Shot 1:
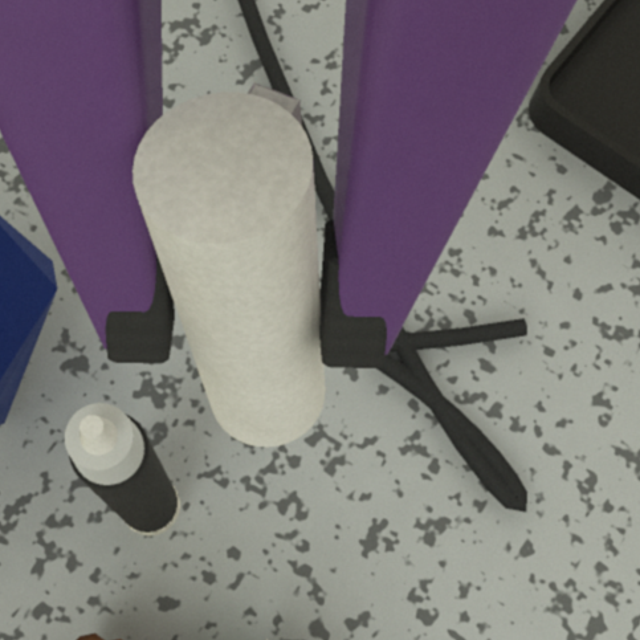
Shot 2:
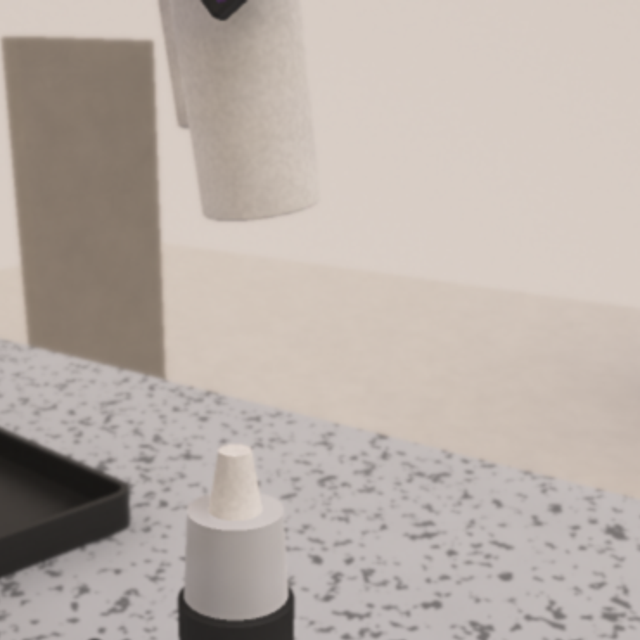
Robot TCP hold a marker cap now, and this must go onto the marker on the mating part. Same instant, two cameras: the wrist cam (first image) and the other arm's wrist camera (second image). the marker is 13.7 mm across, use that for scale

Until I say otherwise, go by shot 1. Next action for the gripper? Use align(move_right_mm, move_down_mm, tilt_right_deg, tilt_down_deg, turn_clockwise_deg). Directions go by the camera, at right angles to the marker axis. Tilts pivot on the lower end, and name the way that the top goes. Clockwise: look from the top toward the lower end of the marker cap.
align(-30.0, -0.7, 5, 7, 0)
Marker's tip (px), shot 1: [91, 426]
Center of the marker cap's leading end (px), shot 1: [267, 392]
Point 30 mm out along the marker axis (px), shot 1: [57, 381]
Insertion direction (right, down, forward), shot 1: [0.01, 0.29, 0.96]
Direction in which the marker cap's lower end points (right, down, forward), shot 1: [0.09, 0.40, 0.91]
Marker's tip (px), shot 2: [234, 450]
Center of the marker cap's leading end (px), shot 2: [261, 207]
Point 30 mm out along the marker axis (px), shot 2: [232, 200]
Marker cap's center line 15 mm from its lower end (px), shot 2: [247, 96]
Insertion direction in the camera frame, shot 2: [0.01, 0.93, 0.37]
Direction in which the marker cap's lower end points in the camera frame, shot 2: [0.14, 0.89, 0.43]
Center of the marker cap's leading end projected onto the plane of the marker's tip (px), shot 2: [261, 380]
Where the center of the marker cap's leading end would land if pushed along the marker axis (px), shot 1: [265, 429]
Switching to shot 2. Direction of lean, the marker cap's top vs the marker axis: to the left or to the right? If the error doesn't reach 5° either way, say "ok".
Left
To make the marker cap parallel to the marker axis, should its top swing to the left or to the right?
Right
